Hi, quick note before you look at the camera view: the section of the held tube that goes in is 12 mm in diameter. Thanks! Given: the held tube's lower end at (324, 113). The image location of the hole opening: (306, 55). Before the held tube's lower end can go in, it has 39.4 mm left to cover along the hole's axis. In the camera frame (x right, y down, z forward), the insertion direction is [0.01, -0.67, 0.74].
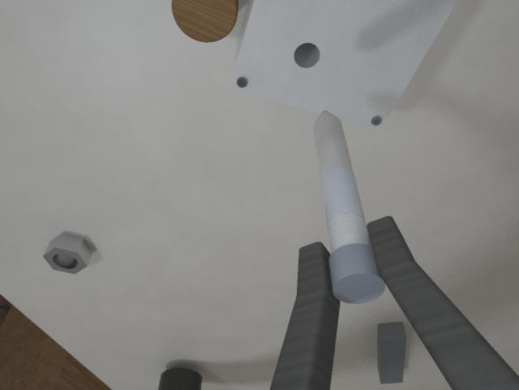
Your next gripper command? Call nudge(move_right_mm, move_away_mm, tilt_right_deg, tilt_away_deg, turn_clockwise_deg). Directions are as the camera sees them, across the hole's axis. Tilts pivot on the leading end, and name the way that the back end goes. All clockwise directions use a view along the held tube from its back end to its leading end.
nudge(-3.3, -9.8, 0, 0, 0)
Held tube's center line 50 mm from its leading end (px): (339, 189)
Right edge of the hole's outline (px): (319, 52)
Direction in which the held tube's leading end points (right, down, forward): [0.01, -0.67, 0.74]
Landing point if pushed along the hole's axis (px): (316, 72)
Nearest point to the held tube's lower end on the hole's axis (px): (313, 95)
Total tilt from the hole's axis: 0°
